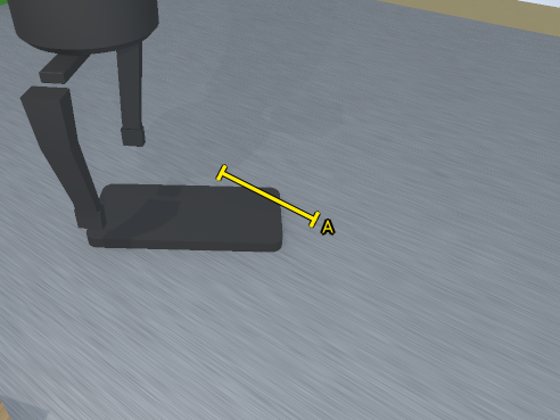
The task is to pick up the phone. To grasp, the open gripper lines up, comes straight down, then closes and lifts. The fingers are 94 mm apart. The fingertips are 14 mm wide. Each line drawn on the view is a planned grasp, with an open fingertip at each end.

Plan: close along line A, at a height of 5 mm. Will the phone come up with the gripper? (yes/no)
no
